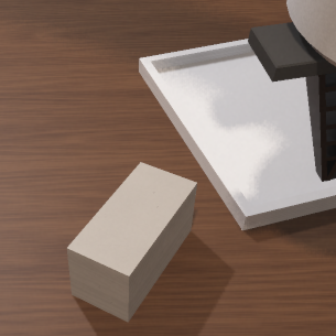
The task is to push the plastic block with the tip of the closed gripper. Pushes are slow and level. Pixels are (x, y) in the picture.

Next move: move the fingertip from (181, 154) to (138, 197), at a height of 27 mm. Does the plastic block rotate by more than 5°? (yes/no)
yes
